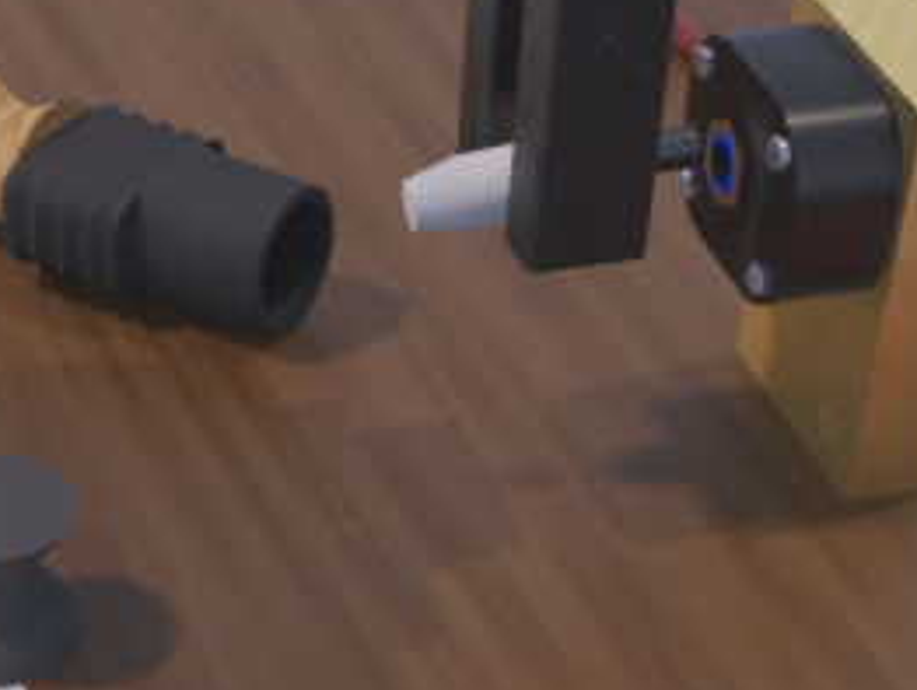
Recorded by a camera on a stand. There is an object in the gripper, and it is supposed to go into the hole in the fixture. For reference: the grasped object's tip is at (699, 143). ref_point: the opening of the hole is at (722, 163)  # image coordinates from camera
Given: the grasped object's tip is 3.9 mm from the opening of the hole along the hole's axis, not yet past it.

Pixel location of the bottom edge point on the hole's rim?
(724, 185)

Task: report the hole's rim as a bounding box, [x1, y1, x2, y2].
[713, 140, 731, 185]

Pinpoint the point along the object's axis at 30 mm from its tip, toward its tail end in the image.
(481, 190)

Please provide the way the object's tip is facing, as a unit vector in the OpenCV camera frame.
[0.97, -0.23, 0.11]

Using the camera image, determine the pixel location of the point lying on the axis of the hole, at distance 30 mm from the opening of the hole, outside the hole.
(510, 189)

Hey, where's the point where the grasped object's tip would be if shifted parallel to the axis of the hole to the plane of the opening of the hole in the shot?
(726, 139)

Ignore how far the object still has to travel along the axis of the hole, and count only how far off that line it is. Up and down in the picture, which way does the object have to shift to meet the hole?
Down

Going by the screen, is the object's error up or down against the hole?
The error is up on the screen.

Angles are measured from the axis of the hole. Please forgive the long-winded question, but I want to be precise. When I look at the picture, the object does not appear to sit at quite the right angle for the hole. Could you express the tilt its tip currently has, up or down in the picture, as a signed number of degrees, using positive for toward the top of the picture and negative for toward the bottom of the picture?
+5°

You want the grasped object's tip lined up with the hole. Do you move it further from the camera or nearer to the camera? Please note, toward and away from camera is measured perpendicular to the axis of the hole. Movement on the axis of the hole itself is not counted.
Further

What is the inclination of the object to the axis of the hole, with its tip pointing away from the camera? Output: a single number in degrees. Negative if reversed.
-6
